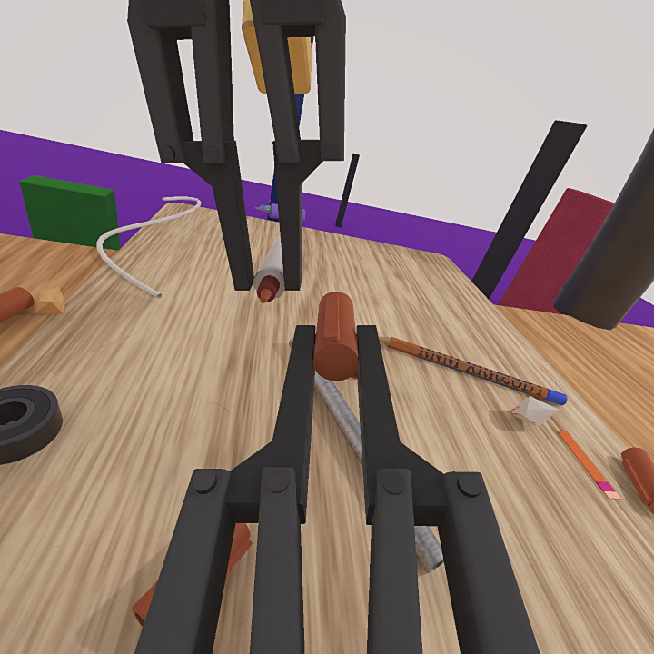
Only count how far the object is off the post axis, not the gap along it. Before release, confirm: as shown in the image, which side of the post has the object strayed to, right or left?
Right

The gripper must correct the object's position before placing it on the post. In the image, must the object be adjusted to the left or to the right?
To the left

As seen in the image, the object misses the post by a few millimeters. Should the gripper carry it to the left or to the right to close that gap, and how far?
To the left, 28 mm
